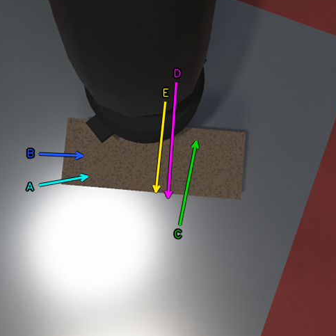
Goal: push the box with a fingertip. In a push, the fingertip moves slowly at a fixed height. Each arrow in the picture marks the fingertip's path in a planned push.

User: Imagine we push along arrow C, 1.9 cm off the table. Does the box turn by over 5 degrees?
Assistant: Yes.
